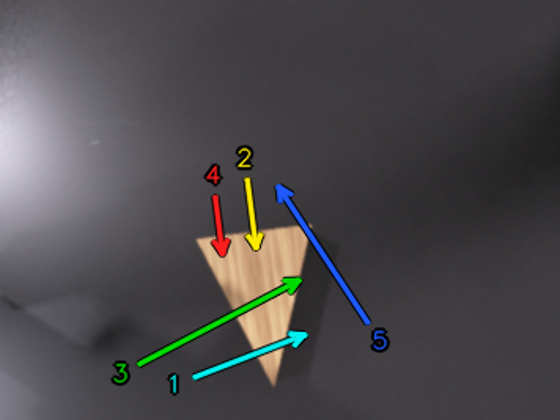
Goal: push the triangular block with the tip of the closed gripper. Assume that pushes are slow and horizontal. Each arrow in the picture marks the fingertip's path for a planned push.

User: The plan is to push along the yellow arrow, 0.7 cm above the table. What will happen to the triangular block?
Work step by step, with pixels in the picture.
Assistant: The push goes from [247, 179] to [256, 247].
In the picture, it goes mostly down.
The center of mass is at [261, 284].
The push's line passes through the center of mass.
Pushing down, through the center of mass, slides it with almost no turn.
Answer: It slides along with almost no turn.
